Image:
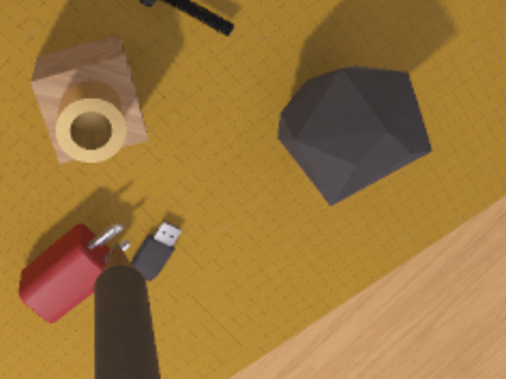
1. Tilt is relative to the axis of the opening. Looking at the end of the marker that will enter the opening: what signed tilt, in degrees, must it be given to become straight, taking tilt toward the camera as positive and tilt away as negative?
6°

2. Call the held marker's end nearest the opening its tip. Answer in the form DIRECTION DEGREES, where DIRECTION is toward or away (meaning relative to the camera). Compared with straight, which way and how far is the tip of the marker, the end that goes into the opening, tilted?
away 6

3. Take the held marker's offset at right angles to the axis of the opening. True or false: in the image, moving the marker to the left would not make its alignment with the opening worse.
True

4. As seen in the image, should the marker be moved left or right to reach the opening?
Left

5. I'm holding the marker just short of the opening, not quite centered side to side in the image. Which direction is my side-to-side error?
Rightward.

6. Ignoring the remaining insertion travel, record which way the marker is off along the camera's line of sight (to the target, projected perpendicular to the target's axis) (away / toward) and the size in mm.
Away, 18 mm

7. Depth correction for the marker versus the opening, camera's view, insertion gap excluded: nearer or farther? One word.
nearer
